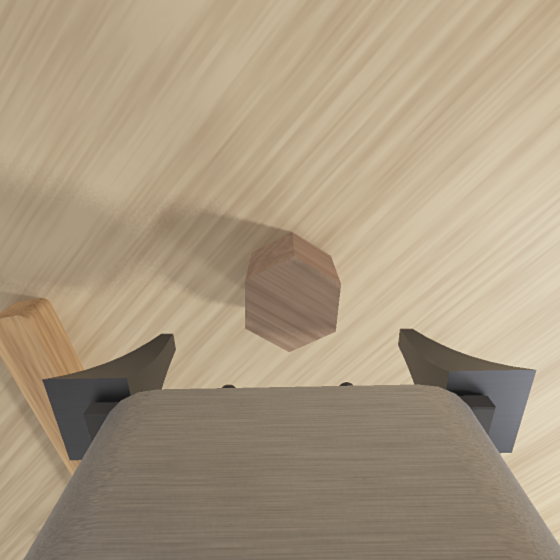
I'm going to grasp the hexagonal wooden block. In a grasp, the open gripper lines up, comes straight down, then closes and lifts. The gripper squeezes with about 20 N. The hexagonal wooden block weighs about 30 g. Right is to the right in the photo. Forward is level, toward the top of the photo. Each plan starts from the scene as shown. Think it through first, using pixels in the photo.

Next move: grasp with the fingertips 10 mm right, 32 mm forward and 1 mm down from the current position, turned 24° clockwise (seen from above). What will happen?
Open fingertips: (196, 224) and (417, 311)
Their height above the table: 40 mm
Way in: clear.
Between the pads: nothing. They close 5 mm short of it.
Answer: The fingers miss it, and close on air.

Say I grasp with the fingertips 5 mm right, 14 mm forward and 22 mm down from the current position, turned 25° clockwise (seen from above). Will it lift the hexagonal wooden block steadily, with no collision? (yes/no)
Open fingertips: (199, 249) and (386, 324)
Their height above the table: 19 mm
Way in: clear.
The fingers overlap it by 17 mm from their tips.
Width at the pads: 45 mm
Once gripped, the pads press on it head-on.
Weight: about 30 g
Center of mass: (290, 289), 3 mm horizontally from the middle of where it's gripped
The pads can hold that.
Answer: yes

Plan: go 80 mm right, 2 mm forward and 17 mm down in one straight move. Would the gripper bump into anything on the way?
Path of the gripper's tip: (286, 339) to (454, 316)
Height above the table: 41 mm to 24 mm
After 31 mm, a finger hits the hexagonal wooden block at (245, 328).
Answer: Yes

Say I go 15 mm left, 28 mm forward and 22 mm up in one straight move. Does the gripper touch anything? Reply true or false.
Path of the gripper's tip: (286, 339) to (245, 304)
Height above the table: 41 mm to 63 mm
Nothing is in the way.
Answer: false

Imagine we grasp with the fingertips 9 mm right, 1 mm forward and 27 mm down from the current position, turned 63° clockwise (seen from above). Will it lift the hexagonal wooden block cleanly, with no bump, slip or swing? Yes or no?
Open fingertips: (255, 224) and (343, 378)
Their height above the table: 14 mm
Way in: clear.
The fingers overlap it by 22 mm from their tips.
Width at the pads: 39 mm
Once gripped, the pads press on it head-on.
Weight: about 30 g
Center of mass: (290, 289), 0 mm horizontally from the middle of where it's gripped
The pads can hold that.
Answer: Yes
